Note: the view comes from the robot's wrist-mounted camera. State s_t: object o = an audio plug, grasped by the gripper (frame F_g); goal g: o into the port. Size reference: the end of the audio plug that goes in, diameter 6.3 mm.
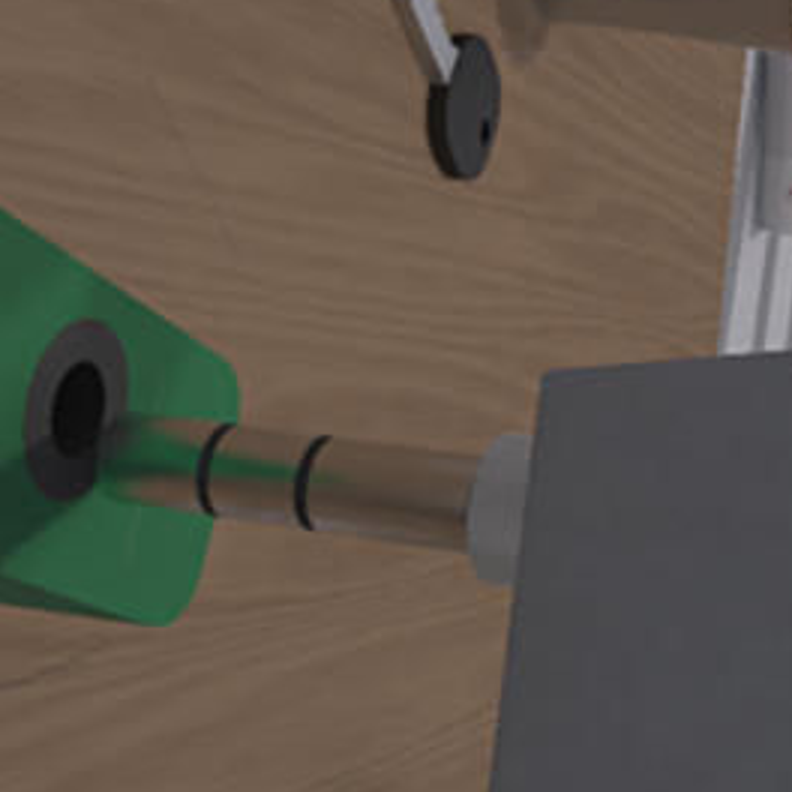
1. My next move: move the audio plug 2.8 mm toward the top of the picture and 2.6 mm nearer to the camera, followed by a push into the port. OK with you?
No. Swing the audio plug's back end 4 deg further from the camera, pivoting on its tip. Then make that move, and guide it straight in.

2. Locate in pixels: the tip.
(112, 454)

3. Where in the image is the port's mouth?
(78, 409)

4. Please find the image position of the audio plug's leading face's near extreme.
(93, 452)

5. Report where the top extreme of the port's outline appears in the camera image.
(87, 360)

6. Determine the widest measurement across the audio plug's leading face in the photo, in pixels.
65 px

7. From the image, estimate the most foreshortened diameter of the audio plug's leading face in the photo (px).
37 px

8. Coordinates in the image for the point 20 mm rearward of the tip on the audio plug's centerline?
(364, 489)

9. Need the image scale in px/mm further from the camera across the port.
7.9

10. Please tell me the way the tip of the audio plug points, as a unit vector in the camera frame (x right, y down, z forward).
[-0.94, -0.05, 0.33]

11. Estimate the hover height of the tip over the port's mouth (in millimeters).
1.7 mm

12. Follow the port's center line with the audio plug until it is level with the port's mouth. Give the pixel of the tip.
(91, 451)

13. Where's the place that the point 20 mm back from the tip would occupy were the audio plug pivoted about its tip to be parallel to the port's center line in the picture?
(374, 486)

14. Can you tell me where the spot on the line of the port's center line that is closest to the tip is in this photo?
(99, 411)
